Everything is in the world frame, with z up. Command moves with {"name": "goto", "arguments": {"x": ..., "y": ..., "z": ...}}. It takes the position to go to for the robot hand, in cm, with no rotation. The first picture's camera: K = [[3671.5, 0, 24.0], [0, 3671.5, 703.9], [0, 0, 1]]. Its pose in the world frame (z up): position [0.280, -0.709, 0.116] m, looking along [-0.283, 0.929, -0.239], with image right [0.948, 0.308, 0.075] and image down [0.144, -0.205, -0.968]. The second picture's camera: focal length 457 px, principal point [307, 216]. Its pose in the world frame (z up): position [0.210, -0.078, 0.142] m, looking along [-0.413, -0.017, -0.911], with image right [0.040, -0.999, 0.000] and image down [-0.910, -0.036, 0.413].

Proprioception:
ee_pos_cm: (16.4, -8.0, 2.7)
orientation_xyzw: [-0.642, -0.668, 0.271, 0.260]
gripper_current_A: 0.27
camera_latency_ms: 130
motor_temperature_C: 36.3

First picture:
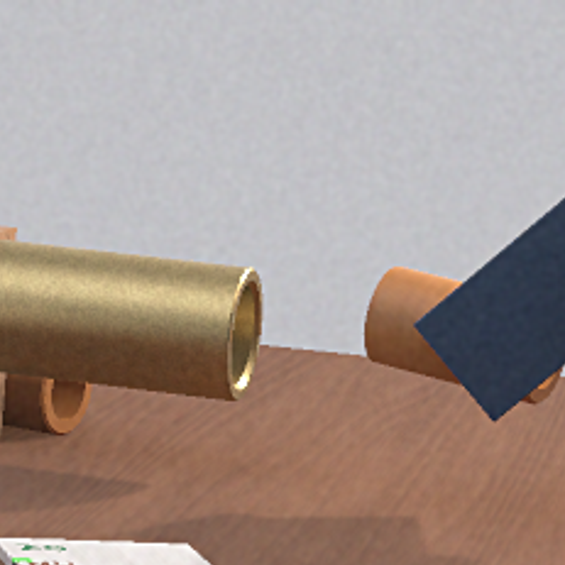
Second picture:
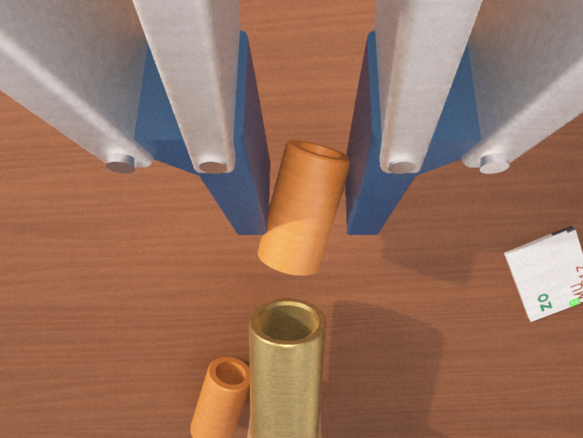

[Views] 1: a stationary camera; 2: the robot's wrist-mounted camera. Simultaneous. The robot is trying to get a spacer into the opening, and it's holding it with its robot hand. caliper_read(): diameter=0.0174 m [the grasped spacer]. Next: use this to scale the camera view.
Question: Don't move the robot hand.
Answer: {"name": "goto", "arguments": {"x": 16.4, "y": -8.0, "z": 2.7}}
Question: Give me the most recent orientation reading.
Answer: [-0.642, -0.668, 0.271, 0.260]
